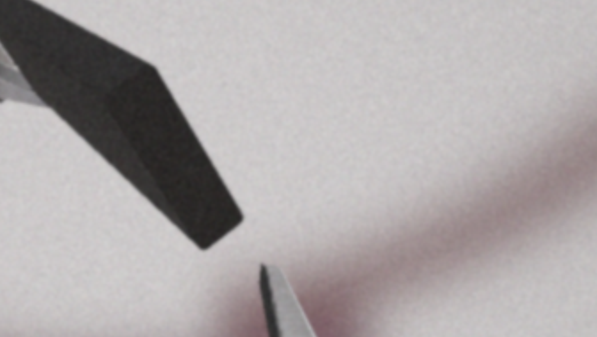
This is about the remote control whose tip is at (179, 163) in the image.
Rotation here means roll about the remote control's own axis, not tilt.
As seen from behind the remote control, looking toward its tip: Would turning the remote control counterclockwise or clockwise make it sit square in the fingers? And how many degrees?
4.6 degrees clockwise
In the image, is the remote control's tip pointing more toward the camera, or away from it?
Toward
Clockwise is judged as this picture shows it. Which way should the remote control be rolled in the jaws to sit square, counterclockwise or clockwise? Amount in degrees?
4.6 degrees counterclockwise
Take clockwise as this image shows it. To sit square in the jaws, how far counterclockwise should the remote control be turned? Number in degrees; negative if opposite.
+4.6
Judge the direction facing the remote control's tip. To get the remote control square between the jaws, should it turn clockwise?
No
